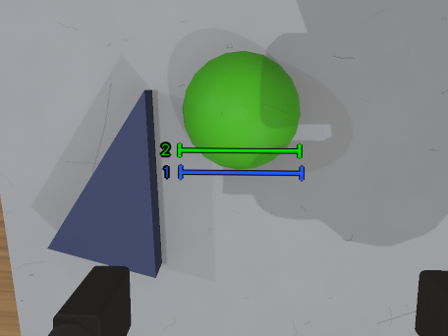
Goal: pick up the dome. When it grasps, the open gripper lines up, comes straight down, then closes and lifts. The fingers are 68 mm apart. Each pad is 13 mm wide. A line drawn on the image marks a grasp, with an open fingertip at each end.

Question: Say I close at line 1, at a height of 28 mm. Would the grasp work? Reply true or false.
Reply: false
